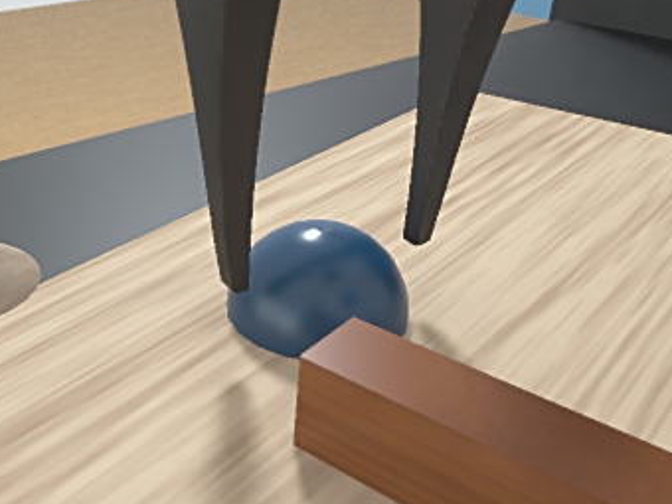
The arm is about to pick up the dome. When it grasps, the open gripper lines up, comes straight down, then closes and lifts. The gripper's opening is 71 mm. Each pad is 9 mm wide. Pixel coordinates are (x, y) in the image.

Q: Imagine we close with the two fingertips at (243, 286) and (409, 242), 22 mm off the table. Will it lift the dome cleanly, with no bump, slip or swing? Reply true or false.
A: false
